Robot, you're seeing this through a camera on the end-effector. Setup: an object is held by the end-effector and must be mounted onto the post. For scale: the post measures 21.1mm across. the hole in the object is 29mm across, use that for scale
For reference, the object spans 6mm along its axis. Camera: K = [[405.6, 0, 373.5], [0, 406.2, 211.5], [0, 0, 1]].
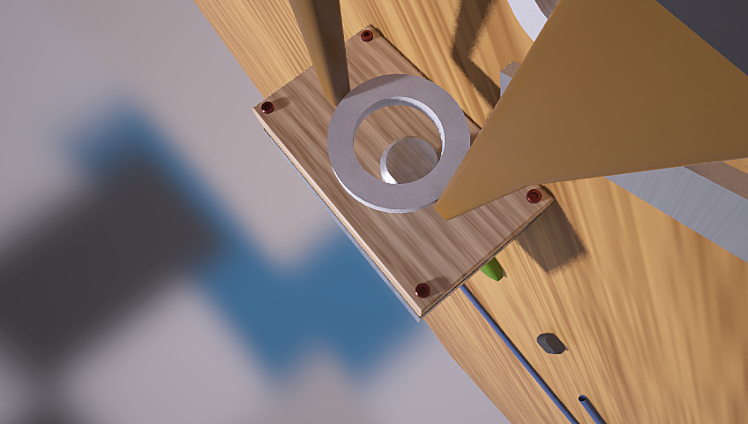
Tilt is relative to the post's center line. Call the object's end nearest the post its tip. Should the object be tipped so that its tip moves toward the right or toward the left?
Its tip should move toward the right.

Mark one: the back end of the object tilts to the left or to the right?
right

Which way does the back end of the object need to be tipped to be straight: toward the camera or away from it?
The back end needs to be tipped away from the camera.

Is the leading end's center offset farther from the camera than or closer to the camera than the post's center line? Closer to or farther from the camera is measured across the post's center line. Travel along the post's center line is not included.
farther
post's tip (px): (411, 161)
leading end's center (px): (397, 145)
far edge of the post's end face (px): (410, 138)
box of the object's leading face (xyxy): [329, 83, 465, 212]
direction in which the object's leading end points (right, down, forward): [0.01, 0.20, 0.98]
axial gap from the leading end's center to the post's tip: 3.2 mm
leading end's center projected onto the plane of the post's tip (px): (398, 150)
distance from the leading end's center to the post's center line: 6.1 mm
